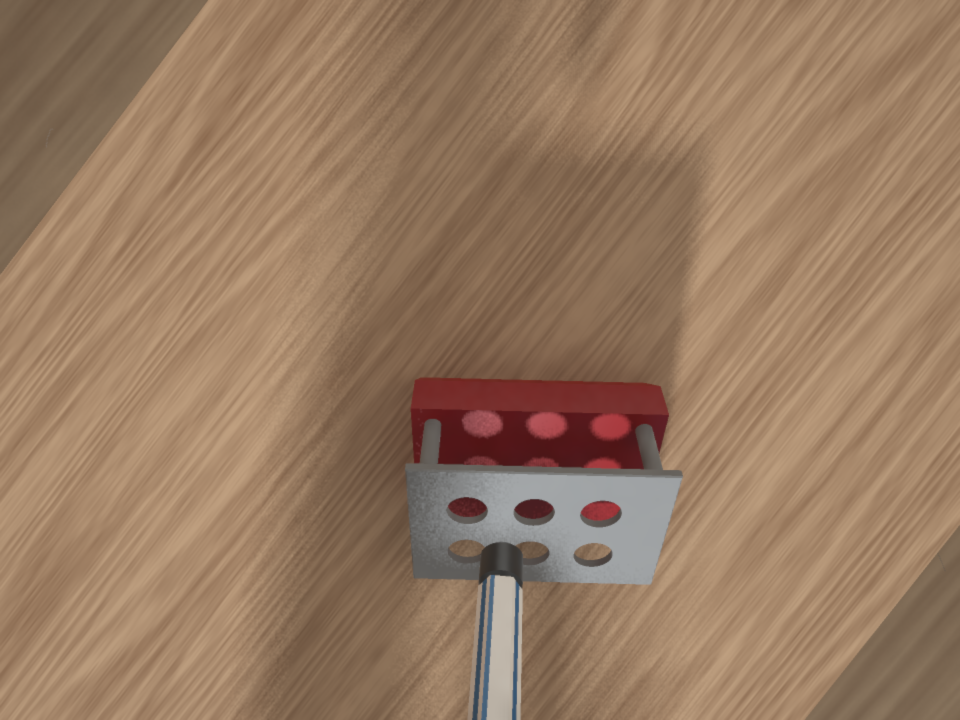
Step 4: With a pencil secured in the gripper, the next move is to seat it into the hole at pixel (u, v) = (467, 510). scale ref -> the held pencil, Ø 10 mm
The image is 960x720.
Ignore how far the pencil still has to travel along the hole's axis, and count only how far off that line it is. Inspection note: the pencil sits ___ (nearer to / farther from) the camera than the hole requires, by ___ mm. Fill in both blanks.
Nearer to, 14.9 mm

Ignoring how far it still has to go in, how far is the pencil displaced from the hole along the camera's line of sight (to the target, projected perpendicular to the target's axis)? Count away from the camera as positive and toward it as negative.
-14.9 mm

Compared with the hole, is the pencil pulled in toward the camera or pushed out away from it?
Pulled in

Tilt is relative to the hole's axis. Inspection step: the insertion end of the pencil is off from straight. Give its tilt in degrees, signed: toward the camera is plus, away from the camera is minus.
-3°

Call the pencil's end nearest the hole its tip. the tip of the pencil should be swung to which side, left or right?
left

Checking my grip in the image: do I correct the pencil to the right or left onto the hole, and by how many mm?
Left, 9.1 mm

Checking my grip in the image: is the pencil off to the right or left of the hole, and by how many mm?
Right, 9.1 mm
